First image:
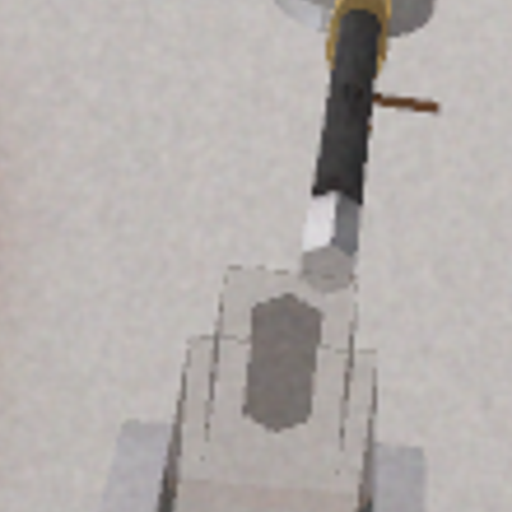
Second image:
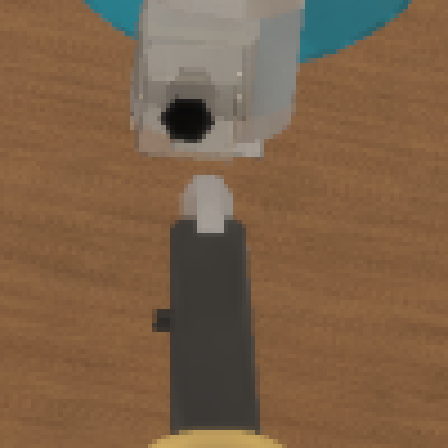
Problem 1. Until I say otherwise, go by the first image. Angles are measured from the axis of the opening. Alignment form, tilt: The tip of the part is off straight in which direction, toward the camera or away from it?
The tip is off straight by 4.8° toward the camera.

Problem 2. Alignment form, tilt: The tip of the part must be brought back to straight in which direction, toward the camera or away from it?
The tip must be brought back 4.8° away from the camera.

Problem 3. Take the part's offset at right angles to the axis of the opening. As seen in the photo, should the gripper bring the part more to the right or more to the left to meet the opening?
It should bring it more to the left.

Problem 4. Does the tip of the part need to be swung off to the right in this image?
Yes.

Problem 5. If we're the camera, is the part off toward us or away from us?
away from us

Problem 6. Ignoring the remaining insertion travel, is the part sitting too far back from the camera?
Yes.
